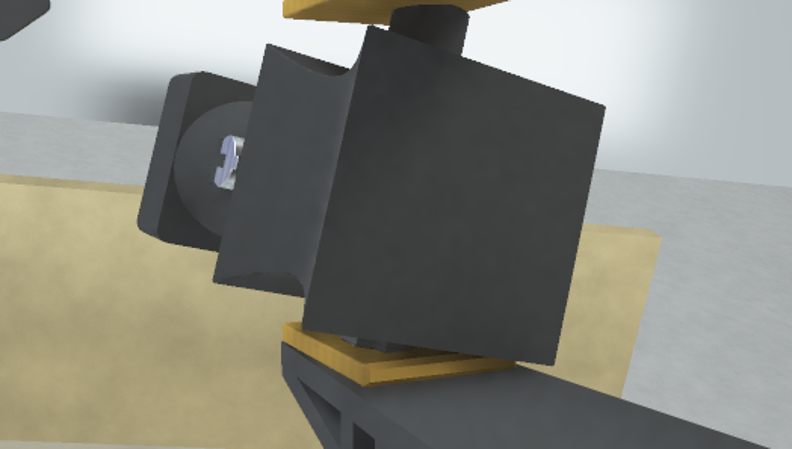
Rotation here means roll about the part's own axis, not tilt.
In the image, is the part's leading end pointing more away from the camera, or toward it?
away
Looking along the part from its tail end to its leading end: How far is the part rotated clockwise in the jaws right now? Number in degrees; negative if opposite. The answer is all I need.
12.8
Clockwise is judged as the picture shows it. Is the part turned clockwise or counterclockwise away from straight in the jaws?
clockwise
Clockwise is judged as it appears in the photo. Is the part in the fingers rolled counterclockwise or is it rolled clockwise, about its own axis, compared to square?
clockwise
